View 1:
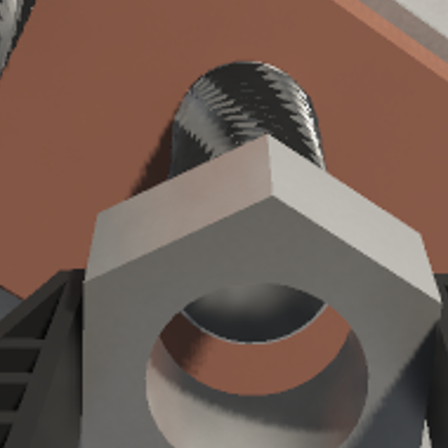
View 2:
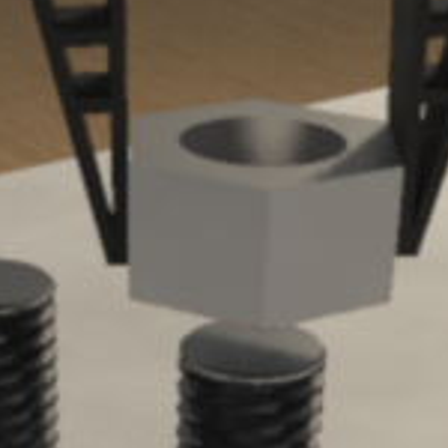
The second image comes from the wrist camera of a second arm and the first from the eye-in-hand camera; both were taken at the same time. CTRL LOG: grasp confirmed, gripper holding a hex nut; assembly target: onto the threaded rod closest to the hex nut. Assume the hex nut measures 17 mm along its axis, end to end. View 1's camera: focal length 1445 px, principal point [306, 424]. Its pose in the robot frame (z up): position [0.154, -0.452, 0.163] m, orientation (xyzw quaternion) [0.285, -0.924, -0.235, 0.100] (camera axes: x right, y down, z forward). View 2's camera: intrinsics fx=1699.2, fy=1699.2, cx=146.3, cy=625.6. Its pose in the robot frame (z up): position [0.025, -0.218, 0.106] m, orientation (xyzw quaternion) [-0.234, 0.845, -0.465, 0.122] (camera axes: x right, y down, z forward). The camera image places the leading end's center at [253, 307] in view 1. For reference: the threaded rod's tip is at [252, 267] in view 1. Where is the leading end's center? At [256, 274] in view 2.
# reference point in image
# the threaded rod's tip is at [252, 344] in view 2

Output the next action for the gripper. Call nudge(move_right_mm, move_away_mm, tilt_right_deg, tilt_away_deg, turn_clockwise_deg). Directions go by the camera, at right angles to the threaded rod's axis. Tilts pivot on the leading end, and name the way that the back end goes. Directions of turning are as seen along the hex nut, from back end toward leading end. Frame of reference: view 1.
nudge(0.0, -0.3, 0, 0, 0)
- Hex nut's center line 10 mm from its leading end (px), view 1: [255, 350]
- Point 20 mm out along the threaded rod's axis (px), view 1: [255, 350]
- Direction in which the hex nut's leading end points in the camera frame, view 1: [-0.05, -0.49, 0.87]
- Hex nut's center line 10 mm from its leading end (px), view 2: [259, 197]
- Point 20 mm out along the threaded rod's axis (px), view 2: [259, 193]
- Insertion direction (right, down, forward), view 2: [-0.01, 0.84, 0.54]
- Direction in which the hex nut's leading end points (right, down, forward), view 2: [-0.01, 0.84, 0.54]
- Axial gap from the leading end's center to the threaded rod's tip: 9.6 mm
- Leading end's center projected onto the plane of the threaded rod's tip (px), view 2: [252, 345]
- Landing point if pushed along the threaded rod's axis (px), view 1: [252, 269]
